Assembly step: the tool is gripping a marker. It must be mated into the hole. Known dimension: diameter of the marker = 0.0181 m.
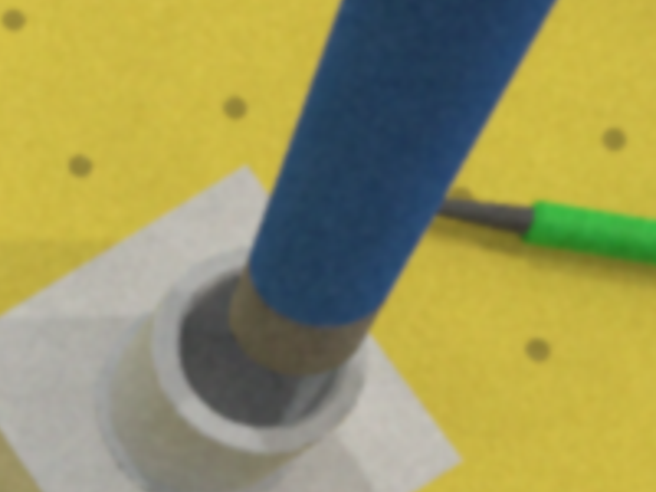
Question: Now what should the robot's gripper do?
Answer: Tilt the marker's upper end 7° right and 10° down in the image, pivoting on its lower end. Then push it straight in.
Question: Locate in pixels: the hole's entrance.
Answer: [261, 347]
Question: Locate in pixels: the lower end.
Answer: [296, 321]
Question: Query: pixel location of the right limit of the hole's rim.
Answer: [342, 347]
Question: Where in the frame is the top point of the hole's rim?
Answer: [257, 270]
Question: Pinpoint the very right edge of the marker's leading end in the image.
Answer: [357, 317]
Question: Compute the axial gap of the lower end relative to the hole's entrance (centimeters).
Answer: 0.97
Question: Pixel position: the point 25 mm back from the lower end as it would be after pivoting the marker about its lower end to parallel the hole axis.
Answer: [380, 241]
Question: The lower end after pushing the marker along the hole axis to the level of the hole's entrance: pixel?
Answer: [269, 346]
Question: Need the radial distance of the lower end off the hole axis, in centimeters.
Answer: 0.12
